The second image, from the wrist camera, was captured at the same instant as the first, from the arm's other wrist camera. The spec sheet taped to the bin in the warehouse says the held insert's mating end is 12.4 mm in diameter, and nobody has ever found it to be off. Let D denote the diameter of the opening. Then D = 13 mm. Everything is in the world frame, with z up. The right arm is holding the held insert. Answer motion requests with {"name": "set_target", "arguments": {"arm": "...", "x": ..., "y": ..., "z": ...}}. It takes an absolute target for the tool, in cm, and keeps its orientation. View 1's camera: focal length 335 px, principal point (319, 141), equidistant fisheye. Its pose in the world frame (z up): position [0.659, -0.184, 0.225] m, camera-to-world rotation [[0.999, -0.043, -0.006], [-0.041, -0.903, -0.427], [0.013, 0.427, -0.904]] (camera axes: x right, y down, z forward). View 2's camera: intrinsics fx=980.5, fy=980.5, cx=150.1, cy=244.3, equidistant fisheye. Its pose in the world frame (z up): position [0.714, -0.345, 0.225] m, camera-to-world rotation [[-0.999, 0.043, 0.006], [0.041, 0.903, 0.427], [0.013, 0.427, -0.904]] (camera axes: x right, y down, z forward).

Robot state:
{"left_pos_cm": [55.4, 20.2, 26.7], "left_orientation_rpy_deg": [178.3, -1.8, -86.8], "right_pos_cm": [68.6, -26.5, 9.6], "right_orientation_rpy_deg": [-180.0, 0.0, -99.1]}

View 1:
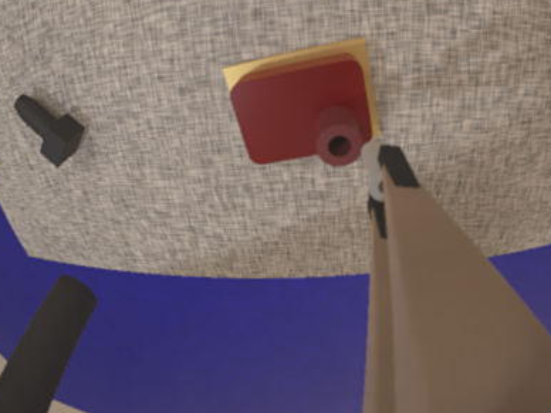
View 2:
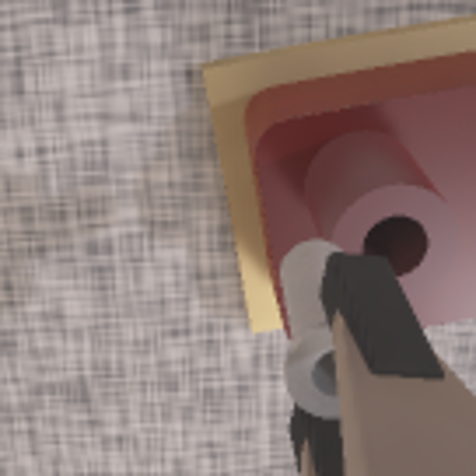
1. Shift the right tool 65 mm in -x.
{"name": "set_target", "arguments": {"arm": "right", "x": 62.1, "y": -26.5, "z": 9.6}}
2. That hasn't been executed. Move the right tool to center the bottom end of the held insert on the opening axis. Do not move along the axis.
{"name": "set_target", "arguments": {"arm": "right", "x": 66.9, "y": -26.5, "z": 9.6}}
